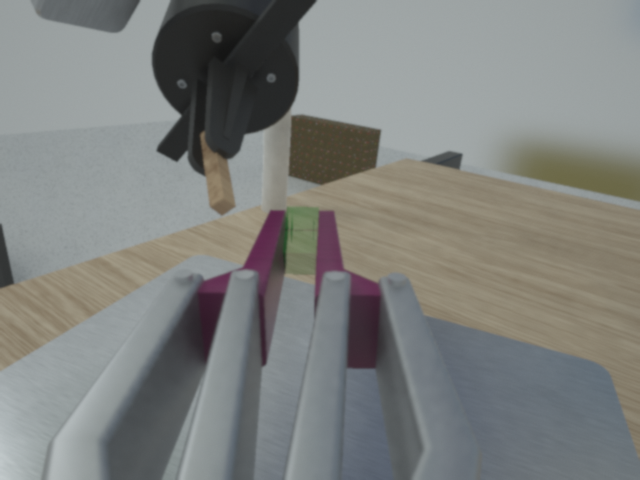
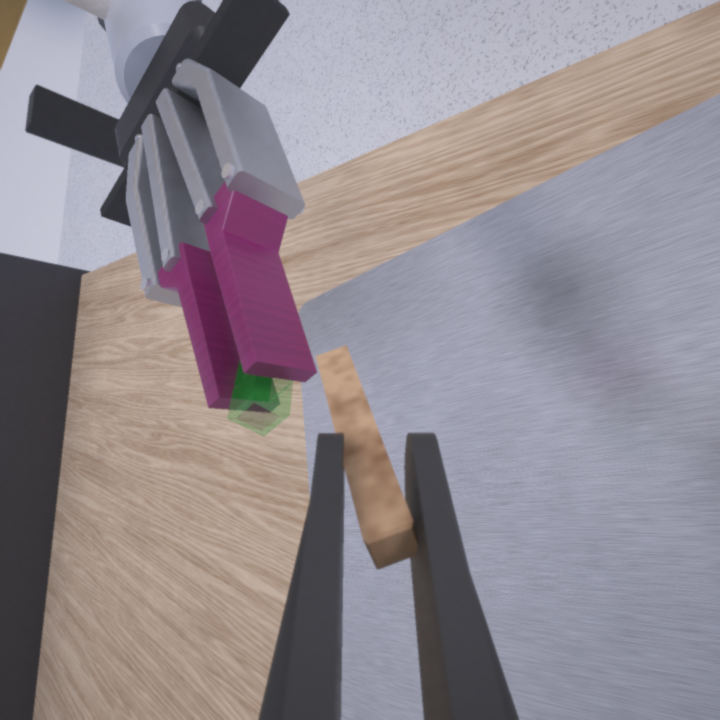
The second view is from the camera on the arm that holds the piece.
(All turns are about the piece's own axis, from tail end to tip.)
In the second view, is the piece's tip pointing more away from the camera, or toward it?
Away

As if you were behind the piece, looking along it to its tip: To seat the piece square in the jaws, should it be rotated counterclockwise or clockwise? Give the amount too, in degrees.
17 degrees clockwise

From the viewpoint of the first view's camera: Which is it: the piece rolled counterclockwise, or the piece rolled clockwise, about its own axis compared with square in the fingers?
Clockwise

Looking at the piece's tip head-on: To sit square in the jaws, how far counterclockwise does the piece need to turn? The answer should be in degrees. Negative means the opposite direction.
+17
